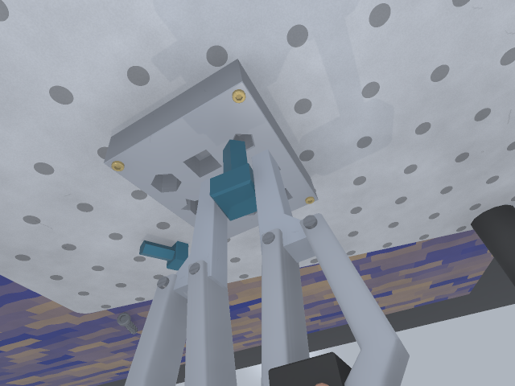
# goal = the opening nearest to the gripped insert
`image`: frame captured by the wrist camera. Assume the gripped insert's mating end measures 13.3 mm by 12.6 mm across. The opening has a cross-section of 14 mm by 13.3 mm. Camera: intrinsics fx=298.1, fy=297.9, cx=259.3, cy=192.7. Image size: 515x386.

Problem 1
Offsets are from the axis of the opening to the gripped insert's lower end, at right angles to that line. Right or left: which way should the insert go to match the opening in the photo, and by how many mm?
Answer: Right, 4.6 mm
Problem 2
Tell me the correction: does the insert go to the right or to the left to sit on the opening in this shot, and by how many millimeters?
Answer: To the right, 4.6 millimeters
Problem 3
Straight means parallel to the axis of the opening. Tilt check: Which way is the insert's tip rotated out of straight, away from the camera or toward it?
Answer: The tip is rotated 5.2° away from the camera.
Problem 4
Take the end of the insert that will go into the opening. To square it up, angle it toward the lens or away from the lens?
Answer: Toward the lens
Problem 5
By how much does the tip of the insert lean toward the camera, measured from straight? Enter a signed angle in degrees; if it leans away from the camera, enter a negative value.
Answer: -5.2°
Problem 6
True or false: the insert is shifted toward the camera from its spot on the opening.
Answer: True
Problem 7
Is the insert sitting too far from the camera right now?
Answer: No
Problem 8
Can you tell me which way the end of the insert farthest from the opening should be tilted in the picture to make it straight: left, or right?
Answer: Right
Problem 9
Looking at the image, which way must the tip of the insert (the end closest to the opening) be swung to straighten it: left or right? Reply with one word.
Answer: left
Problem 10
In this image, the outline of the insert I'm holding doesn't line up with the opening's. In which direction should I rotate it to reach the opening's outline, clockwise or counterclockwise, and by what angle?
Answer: Counterclockwise, 5.9°.
